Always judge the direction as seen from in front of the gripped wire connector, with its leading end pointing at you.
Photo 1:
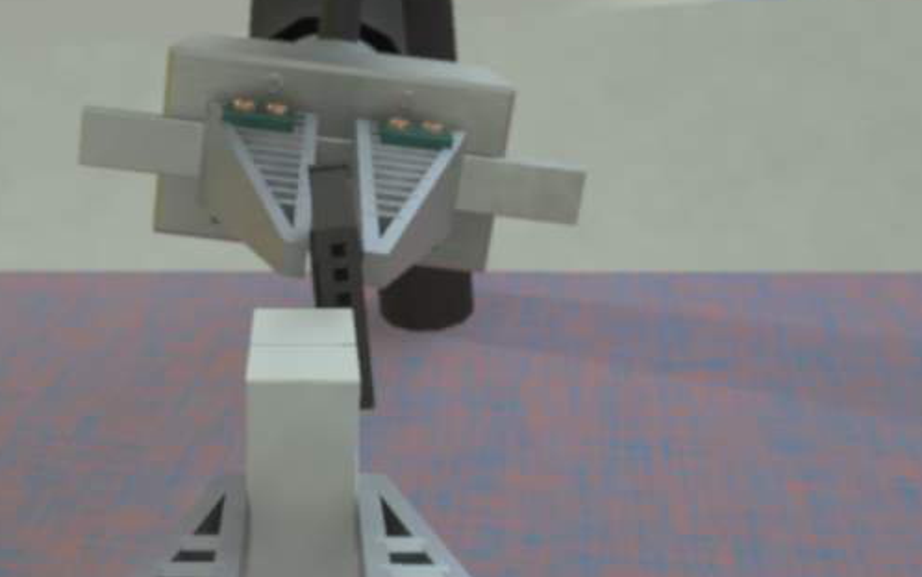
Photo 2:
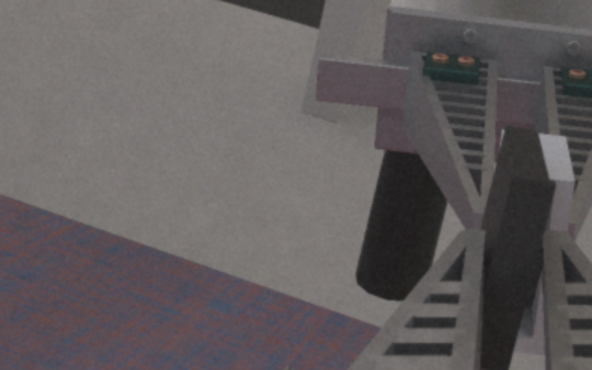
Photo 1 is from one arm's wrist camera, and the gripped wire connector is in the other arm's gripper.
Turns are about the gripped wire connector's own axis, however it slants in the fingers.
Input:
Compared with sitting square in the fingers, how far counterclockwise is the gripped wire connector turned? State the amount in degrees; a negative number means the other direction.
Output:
12.9
